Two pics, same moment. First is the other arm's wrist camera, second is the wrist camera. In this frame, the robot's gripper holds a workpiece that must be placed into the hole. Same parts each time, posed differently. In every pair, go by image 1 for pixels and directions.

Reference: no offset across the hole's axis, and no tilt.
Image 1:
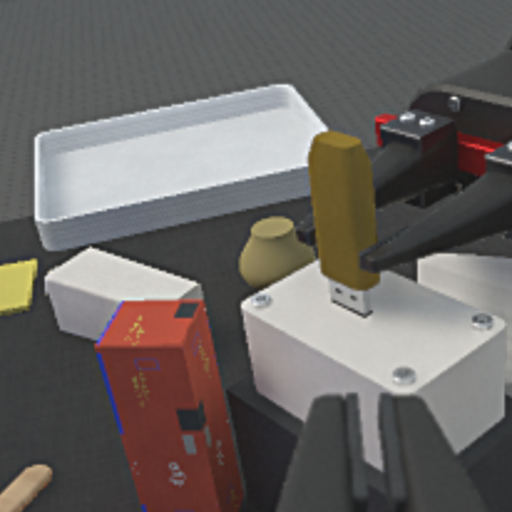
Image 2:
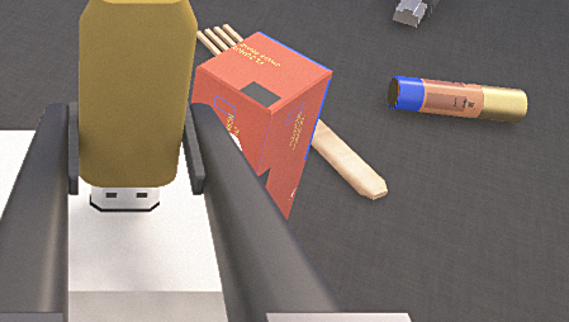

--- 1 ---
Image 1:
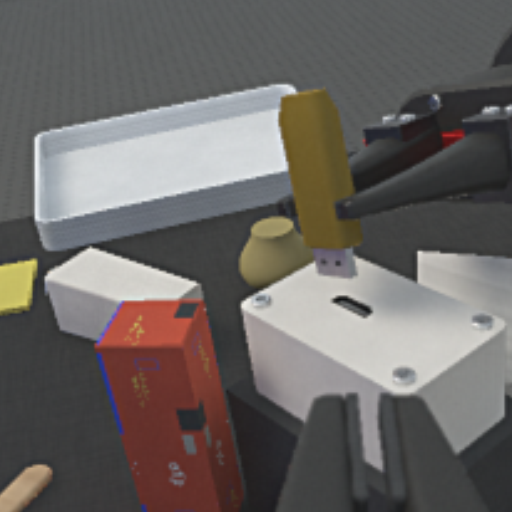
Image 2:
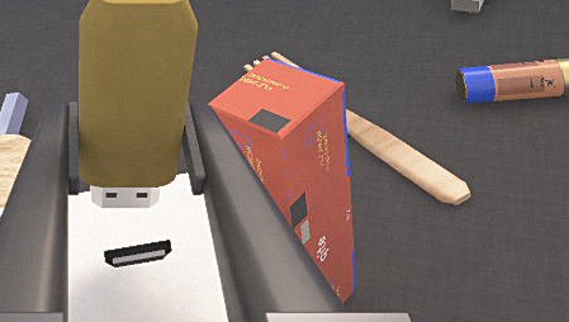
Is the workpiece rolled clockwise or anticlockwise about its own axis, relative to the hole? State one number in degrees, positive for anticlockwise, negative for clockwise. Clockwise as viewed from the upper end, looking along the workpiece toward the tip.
0.0
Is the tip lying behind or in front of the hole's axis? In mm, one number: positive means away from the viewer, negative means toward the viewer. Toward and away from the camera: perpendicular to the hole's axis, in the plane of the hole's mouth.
-2.4
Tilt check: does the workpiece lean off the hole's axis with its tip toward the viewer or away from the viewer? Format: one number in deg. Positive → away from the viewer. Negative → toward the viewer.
-15.0
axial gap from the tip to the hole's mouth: 12.1 mm

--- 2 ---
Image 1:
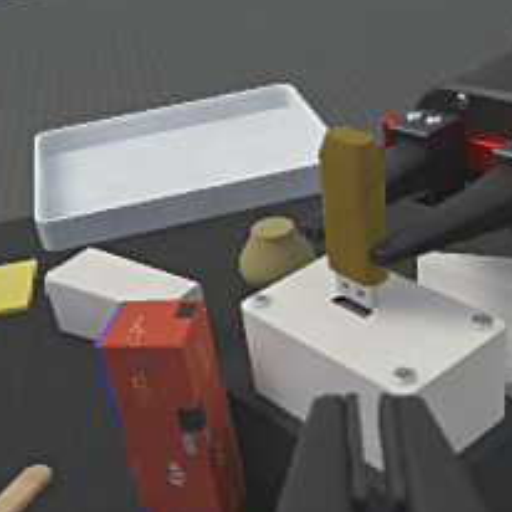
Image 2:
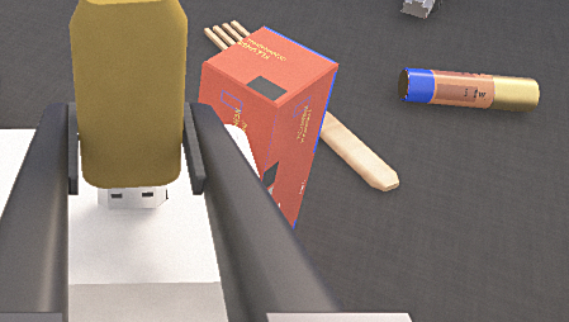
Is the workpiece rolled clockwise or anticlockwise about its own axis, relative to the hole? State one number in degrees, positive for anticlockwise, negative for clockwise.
0.0
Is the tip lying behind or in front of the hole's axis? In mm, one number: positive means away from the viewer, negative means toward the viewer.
1.0
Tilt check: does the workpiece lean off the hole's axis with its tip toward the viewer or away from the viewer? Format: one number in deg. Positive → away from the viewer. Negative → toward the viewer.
1.8
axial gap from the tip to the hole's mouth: 1.5 mm

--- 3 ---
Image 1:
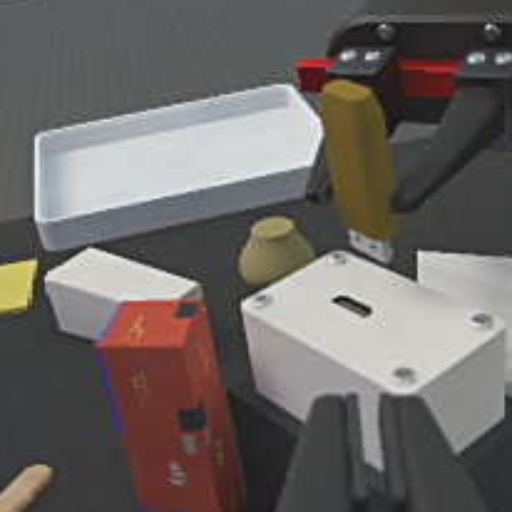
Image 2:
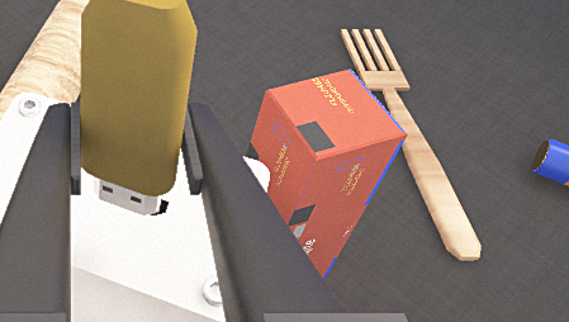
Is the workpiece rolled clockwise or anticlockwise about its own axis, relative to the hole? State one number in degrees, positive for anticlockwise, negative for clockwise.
-3.4
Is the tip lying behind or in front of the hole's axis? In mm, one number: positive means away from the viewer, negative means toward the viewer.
6.2
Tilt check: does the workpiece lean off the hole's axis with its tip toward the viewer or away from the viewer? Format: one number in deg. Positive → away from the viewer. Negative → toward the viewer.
7.0
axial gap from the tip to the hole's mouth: 13.7 mm

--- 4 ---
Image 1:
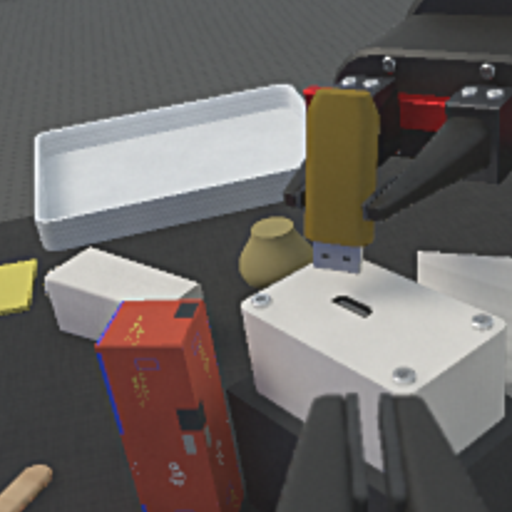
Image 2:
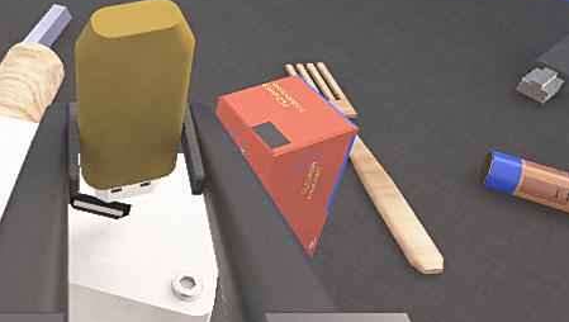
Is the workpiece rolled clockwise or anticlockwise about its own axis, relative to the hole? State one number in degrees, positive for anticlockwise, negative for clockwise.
28.9
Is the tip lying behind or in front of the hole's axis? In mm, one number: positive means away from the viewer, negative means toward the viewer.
5.9
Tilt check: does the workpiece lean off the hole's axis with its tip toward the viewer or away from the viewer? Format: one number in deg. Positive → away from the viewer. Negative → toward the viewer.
-7.4
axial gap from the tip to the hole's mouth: 9.3 mm
